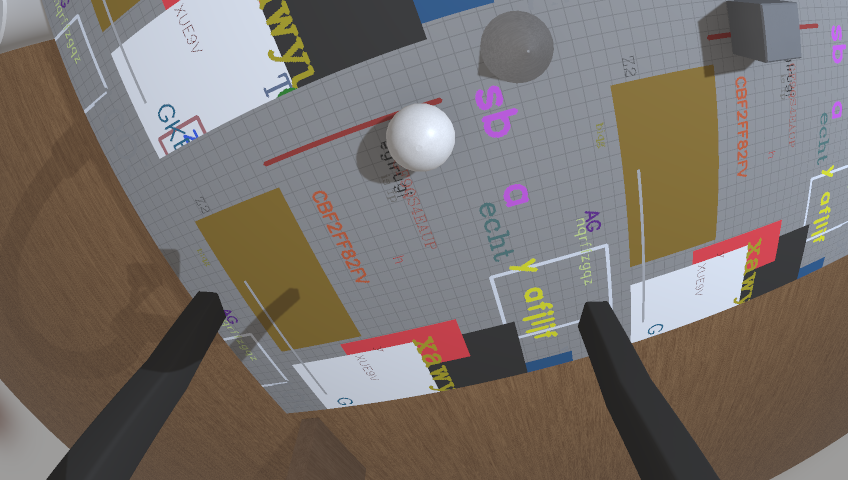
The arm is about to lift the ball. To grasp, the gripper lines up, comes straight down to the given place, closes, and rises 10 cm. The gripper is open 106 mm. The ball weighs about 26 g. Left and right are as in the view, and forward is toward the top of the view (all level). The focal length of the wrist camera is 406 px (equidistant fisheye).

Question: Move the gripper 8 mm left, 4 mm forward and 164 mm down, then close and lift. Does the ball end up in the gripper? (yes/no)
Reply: yes

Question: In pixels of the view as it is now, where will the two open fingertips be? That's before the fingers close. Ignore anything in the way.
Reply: (324, 134) and (490, 134)

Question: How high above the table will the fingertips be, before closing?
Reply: 24 mm

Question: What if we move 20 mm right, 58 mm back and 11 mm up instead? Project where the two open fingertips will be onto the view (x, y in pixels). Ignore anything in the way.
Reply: (311, 446) and (595, 446)

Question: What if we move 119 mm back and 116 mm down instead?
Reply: (340, 329) and (494, 332)

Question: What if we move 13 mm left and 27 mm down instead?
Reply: (220, 256) and (521, 263)

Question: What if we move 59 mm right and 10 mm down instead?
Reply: (419, 293) and (720, 289)

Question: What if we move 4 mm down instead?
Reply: (227, 297) and (577, 305)

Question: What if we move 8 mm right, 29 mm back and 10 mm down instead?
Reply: (276, 352) and (575, 358)

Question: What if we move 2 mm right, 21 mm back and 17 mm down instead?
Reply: (261, 319) and (559, 326)

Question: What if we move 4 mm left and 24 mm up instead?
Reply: (178, 360) and (592, 379)
